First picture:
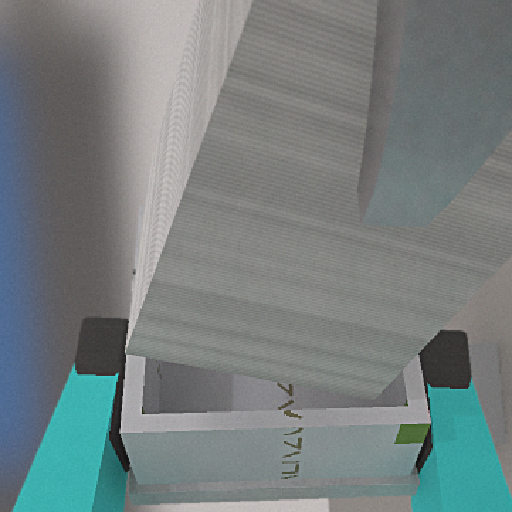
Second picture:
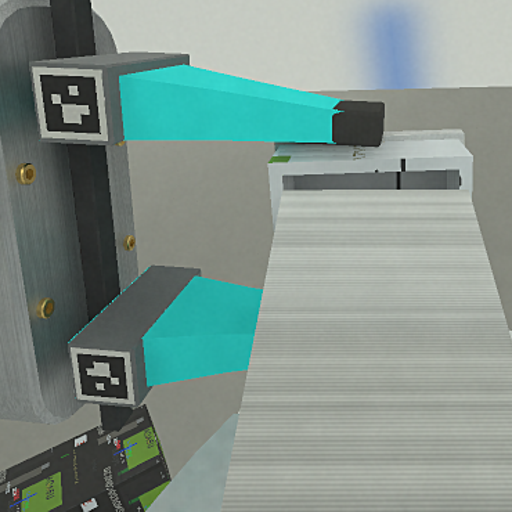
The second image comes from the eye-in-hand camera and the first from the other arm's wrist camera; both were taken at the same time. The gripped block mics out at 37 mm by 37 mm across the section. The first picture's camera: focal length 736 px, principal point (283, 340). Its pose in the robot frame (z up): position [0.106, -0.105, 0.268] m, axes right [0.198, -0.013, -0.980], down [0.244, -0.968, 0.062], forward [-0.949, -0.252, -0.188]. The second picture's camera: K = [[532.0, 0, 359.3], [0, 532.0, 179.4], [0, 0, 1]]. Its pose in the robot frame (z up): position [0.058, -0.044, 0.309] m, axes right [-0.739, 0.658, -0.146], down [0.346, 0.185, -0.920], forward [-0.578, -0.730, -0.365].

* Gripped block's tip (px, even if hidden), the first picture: (255, 279)
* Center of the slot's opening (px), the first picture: (271, 303)
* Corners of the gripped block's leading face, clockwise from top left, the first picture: (153, 171), (350, 223), (365, 396), (130, 352)
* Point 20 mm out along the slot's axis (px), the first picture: (272, 217)
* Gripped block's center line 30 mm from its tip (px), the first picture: (333, 136)
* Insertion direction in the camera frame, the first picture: [-0.02, 0.56, 0.83]
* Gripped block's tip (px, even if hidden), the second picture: (374, 254)
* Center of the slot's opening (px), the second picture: (373, 254)
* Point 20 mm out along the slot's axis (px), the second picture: (375, 296)
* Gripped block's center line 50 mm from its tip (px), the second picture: (382, 496)
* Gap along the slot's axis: 6.1 mm
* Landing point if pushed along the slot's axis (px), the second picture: (373, 244)
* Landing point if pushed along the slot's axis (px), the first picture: (255, 303)
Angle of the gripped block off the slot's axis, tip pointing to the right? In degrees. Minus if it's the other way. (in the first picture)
-19
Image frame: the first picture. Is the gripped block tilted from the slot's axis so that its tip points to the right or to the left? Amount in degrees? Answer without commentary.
Left, 19°
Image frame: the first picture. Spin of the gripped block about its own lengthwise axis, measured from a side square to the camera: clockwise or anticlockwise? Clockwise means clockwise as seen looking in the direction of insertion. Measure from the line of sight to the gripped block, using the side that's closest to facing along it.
Anticlockwise
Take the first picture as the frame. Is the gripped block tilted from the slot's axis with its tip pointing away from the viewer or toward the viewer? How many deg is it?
0°
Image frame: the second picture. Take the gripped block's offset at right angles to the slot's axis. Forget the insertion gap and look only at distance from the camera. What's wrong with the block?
Too close to the camera.
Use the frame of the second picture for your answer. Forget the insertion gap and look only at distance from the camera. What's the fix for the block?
Move it away from the camera.
